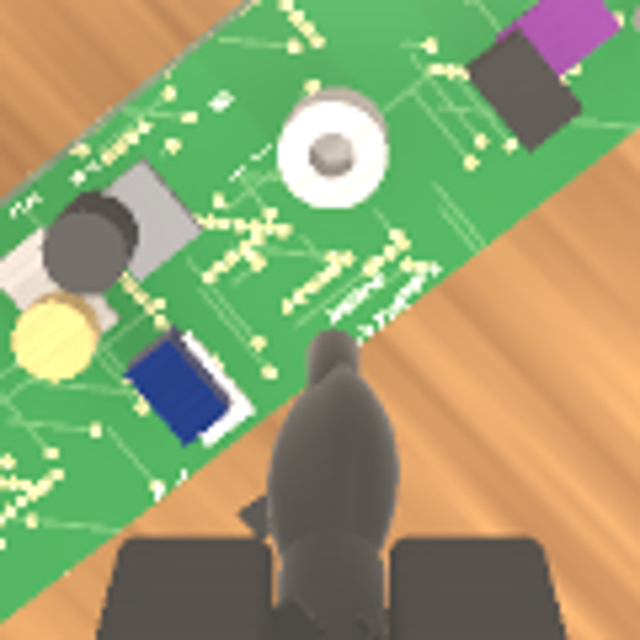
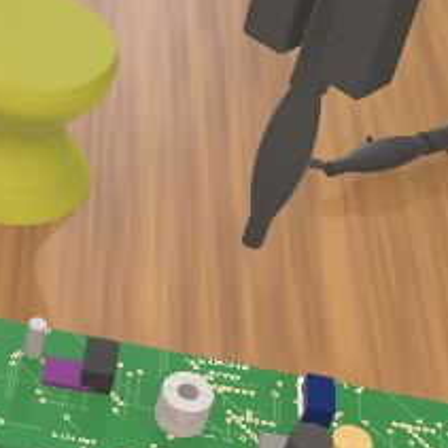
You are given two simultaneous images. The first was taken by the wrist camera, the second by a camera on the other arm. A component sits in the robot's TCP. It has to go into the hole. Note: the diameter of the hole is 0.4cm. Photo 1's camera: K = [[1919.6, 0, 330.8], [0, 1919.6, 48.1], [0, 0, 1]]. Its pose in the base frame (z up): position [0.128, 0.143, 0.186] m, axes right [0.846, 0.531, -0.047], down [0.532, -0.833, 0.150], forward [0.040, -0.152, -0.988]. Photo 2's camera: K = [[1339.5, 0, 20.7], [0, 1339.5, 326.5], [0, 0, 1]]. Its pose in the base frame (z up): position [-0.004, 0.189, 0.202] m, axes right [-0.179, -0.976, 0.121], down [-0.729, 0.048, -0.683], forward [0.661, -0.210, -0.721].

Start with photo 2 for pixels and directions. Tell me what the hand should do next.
Swing the component's back end 7° closer to the camera, pivoting on its tip. Shift the component 2.3 mm left and 7.4 mm closer to the camera. Then push it straight in.
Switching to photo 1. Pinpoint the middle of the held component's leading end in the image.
(333, 352)
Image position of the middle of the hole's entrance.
(332, 155)
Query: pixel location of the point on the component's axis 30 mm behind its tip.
(332, 579)
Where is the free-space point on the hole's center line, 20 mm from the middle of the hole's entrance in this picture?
(319, 210)
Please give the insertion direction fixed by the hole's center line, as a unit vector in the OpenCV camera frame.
[0.05, -0.15, 0.99]
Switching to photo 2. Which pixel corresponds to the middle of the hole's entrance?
(188, 391)
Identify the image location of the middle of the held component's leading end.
(251, 242)
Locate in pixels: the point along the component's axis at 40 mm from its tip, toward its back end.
(330, 24)
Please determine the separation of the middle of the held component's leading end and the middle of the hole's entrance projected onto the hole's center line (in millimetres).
31.0 mm
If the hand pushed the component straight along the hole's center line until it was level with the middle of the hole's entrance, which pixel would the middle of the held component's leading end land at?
(209, 367)
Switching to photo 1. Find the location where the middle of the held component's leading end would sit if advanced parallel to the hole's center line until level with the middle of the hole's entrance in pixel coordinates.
(350, 242)
